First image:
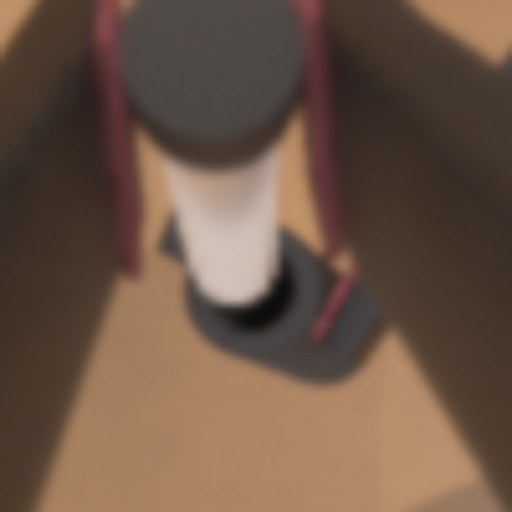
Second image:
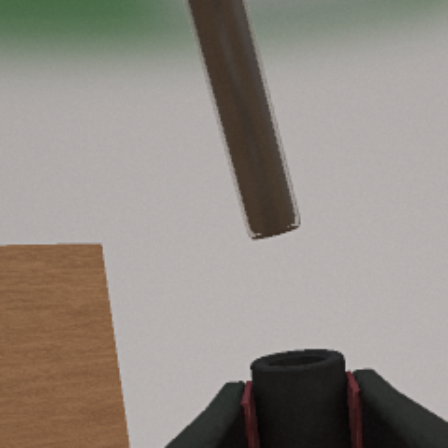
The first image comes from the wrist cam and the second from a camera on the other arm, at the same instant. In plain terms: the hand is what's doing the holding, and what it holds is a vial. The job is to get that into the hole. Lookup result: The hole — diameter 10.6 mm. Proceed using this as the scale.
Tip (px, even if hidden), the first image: [233, 261]
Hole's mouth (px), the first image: [251, 287]
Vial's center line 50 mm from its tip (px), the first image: [225, 187]
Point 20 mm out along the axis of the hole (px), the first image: [217, 268]
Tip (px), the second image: [275, 232]
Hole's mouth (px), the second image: [297, 358]
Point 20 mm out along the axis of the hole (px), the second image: [285, 242]
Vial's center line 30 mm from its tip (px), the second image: [224, 34]
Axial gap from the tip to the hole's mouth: 2.2 cm
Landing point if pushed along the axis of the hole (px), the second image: [288, 361]
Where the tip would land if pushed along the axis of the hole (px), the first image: [268, 283]
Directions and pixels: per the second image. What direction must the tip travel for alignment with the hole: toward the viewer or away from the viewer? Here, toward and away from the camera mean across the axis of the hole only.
Away
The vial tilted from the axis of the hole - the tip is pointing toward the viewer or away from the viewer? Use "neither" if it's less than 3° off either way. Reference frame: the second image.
Away
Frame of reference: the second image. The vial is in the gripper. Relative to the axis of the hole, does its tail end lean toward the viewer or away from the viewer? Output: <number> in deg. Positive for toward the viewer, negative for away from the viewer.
5.3
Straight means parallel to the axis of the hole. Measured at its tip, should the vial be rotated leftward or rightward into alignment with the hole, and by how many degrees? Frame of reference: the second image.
Leftward, 8.8°
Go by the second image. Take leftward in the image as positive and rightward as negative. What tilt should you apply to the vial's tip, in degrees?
8.8°
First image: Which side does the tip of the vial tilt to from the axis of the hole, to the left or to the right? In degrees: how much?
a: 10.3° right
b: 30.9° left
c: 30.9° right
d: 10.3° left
d
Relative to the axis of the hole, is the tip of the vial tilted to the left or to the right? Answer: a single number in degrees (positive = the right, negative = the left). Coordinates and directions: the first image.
-10.3
